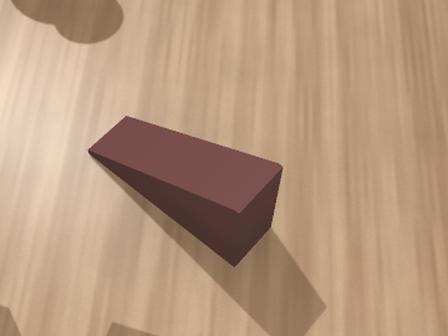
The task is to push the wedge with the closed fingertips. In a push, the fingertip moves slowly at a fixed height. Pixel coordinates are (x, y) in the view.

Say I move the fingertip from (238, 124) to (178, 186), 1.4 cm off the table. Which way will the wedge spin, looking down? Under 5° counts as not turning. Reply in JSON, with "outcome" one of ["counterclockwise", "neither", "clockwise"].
{"outcome": "counterclockwise"}
